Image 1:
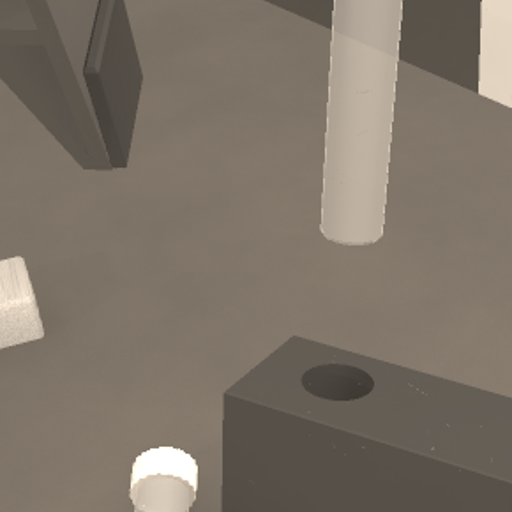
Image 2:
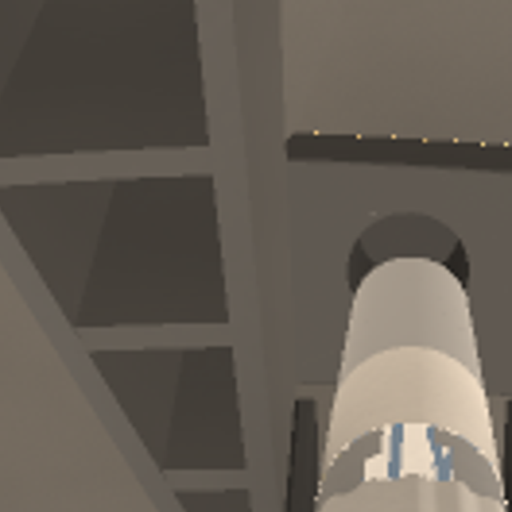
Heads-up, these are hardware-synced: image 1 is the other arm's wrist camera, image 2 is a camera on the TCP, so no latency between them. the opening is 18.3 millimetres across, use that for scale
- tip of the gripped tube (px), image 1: (351, 234)
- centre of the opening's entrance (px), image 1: (337, 381)
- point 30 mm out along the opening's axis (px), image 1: (345, 272)
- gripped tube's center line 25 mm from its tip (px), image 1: (358, 130)
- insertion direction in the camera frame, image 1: [-0.09, 0.88, 0.46]
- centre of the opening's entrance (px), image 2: (408, 271)
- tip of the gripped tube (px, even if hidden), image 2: (410, 311)
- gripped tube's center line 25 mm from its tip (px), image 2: (410, 352)
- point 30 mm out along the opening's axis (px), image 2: (407, 306)
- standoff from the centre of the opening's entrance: 0.0394 m
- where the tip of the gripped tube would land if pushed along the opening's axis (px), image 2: (410, 263)
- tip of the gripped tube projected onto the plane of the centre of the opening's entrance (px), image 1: (341, 380)

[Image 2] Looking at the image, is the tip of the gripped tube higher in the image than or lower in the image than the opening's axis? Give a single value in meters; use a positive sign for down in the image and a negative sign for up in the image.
-0.0012

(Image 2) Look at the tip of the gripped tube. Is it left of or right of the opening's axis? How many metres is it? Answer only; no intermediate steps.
0.0004 m right

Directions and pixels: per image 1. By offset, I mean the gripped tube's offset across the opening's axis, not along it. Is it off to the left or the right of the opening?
right

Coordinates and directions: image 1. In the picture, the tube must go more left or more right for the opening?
More left

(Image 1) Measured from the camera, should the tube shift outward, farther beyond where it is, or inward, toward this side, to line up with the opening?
Inward

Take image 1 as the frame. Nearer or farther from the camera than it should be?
farther
